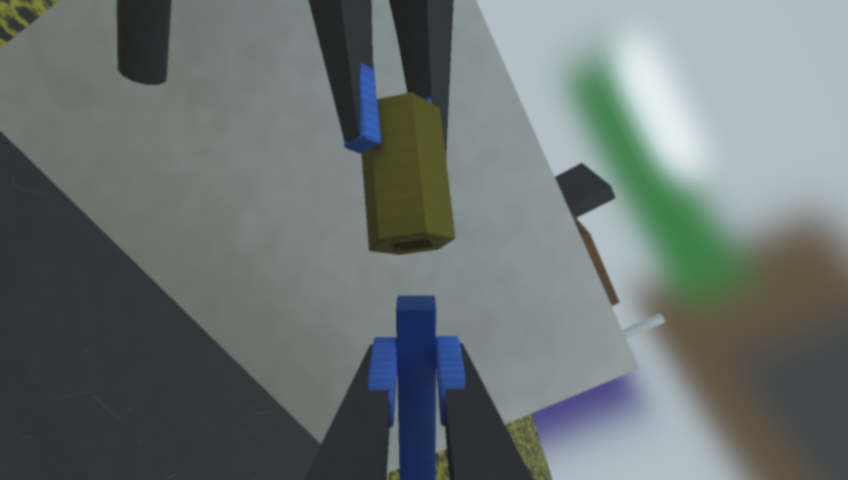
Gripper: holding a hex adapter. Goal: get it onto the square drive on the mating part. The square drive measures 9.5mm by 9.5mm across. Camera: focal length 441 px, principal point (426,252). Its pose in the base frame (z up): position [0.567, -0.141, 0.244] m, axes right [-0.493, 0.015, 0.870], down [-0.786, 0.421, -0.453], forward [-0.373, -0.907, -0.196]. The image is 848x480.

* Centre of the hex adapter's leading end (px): (411,245)
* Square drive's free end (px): (416,302)
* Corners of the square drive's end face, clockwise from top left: (397,295), (435,295), (436,309), (395,310)
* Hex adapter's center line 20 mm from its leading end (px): (404,172)
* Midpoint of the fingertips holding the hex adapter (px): (400,161)
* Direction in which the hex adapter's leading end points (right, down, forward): [0.10, 0.97, -0.21]
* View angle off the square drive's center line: 68°
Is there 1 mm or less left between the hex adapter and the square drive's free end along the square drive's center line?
No
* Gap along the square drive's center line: 12.0 mm
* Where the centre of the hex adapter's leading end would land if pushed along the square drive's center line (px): (412,289)
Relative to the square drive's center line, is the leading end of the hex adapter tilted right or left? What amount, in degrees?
5° right
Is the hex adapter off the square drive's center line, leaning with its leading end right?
Yes
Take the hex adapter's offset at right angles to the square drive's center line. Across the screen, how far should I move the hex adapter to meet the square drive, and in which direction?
1.0 mm to the right
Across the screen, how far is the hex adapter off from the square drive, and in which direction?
1.0 mm to the left
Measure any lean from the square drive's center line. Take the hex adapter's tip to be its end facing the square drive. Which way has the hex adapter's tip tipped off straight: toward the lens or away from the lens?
Toward the lens, by 28°.
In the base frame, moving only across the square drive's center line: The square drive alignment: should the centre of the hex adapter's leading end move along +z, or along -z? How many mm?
1.7 mm +z
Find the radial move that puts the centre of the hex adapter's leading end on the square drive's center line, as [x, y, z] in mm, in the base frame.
[0.7, 8.7, 1.7]
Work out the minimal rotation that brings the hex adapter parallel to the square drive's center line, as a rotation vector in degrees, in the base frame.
[-14, -6, 23]
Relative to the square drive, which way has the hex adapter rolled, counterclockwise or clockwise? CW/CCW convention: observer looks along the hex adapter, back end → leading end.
Clockwise
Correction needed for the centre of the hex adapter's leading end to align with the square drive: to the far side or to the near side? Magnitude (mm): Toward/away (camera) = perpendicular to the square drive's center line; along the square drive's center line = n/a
8.9 mm to the near side
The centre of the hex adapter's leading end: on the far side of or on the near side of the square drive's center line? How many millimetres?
8.9 mm to the far side
